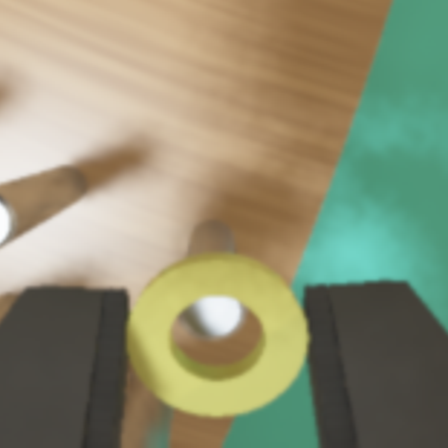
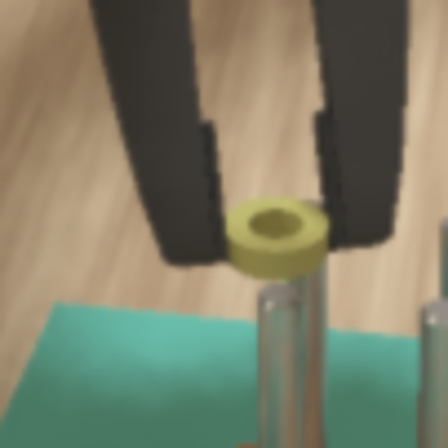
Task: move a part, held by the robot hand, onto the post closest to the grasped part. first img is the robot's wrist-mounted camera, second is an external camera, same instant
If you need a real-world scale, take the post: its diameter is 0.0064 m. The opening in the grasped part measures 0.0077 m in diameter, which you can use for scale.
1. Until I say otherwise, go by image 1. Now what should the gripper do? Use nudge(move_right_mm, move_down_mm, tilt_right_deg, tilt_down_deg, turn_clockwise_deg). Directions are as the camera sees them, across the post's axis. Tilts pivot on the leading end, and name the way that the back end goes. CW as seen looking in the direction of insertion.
nudge(-0.5, 0.0, 0, 0, 0)
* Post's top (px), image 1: [211, 312]
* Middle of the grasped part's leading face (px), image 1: [217, 327]
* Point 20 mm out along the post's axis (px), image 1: [211, 367]
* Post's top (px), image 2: [279, 292]
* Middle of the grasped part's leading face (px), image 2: [275, 254]
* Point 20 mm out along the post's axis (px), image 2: [278, 167]
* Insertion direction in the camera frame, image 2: [0.01, 0.92, 0.39]
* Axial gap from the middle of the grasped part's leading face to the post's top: 6.3 mm
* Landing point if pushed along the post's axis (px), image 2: [276, 293]
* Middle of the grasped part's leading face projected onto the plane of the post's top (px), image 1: [216, 312]
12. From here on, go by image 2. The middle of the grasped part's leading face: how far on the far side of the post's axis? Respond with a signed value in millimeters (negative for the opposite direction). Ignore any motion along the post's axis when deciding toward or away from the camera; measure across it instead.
-0.1
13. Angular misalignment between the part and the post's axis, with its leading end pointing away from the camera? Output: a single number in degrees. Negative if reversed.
0.1
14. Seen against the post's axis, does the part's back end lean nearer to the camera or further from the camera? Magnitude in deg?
Nearer, 0.1 deg
